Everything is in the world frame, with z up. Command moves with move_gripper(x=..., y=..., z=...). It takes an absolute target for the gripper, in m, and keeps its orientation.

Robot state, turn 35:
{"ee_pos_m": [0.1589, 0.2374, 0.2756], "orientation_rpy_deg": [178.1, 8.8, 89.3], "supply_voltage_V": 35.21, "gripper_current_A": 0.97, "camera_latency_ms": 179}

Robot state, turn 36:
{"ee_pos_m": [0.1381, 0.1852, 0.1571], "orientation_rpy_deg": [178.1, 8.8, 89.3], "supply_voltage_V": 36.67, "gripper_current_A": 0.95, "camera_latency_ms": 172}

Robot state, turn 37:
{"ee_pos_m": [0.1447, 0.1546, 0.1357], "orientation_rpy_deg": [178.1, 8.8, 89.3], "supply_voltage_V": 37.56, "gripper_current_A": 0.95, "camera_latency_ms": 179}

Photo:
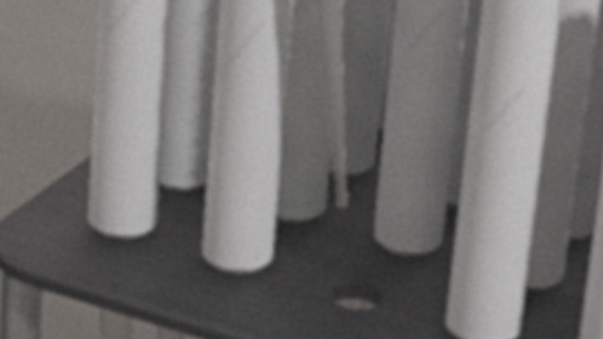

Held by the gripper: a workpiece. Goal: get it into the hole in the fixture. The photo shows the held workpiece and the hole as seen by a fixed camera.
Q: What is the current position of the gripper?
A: [0.1447, 0.1546, 0.1357]

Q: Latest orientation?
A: [178.1, 8.8, 89.3]

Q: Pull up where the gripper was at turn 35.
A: [0.1589, 0.2374, 0.2756]

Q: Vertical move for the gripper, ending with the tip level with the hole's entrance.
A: move_gripper(x=0.1447, y=0.1546, z=0.1247)
